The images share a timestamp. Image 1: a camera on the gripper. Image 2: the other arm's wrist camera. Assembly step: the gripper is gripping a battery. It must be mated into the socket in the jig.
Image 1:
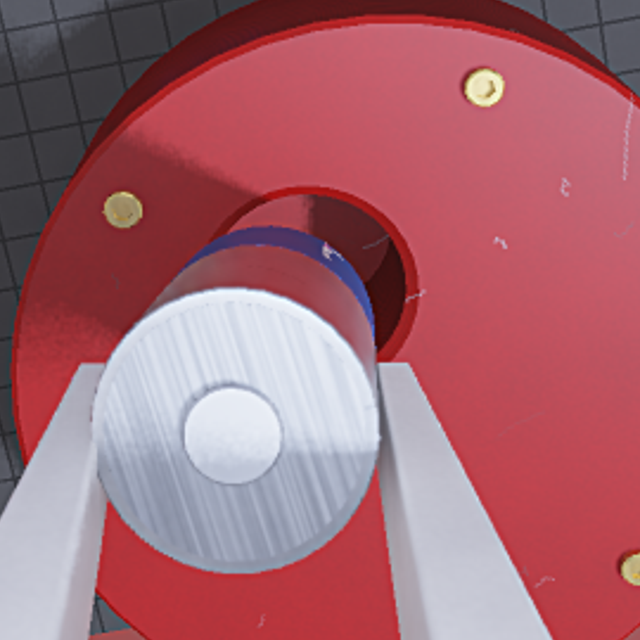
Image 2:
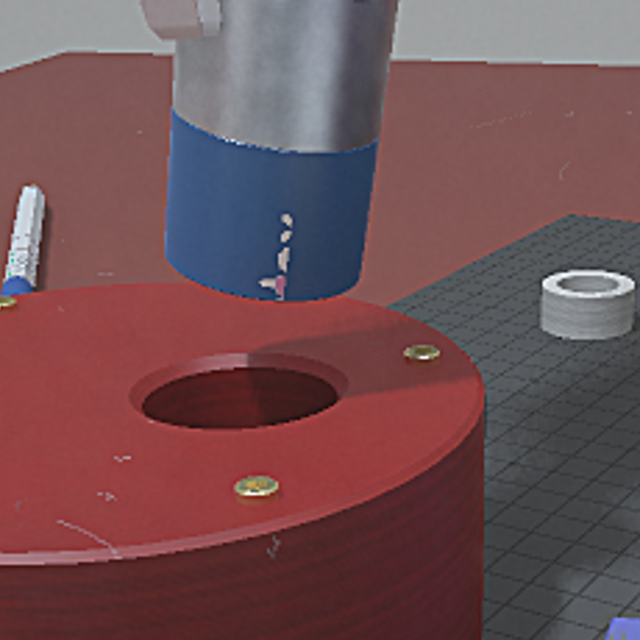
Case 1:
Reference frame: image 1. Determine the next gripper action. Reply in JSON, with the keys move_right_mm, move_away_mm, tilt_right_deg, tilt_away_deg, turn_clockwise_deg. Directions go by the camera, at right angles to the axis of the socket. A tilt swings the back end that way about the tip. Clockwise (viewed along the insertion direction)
{"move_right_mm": 5.0, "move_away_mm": 1.1, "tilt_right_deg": 3, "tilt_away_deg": 11, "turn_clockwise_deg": 0}
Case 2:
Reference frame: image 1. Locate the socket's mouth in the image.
(307, 293)
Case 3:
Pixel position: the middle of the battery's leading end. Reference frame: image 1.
(268, 330)
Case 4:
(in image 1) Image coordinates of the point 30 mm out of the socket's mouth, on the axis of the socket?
(310, 383)
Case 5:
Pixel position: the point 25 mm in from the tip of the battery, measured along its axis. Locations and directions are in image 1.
(253, 373)
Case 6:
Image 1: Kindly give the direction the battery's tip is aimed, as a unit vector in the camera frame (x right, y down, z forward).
[0.05, -0.07, 1.00]
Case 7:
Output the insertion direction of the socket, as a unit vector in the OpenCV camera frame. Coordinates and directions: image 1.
[0.00, -0.26, 0.97]
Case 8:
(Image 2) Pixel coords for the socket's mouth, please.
(239, 388)
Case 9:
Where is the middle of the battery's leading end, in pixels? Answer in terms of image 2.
(262, 263)
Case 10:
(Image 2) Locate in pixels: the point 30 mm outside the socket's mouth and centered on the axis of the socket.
(220, 160)
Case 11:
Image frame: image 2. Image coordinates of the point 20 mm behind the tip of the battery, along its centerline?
(278, 108)
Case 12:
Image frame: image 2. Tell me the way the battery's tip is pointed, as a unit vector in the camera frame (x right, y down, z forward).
[-0.15, 0.80, 0.59]
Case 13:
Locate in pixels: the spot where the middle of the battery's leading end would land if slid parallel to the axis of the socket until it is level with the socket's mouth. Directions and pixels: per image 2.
(271, 380)
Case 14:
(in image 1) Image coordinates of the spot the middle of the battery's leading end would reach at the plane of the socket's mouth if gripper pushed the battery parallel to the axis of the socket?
(270, 286)
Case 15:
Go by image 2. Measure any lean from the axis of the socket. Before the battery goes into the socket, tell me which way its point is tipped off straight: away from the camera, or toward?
Away
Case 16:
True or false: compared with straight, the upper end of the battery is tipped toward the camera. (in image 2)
True
